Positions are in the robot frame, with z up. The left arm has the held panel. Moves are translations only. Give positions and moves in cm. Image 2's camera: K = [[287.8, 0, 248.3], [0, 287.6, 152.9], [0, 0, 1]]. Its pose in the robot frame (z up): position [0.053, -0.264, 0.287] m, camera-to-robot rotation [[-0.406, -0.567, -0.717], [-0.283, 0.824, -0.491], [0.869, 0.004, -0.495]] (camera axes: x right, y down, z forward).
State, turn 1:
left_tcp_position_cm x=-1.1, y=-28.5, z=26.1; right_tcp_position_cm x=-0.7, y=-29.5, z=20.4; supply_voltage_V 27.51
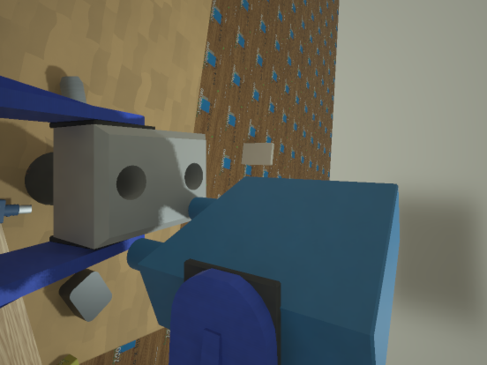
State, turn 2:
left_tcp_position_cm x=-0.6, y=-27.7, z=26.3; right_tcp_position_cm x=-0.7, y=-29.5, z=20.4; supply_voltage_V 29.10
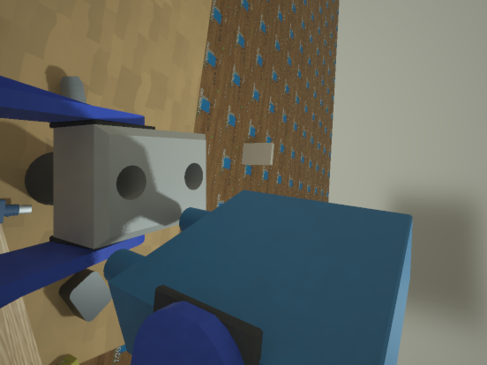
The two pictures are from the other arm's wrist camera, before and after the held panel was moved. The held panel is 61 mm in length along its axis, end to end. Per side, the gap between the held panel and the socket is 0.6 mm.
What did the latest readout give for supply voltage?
29.10 V
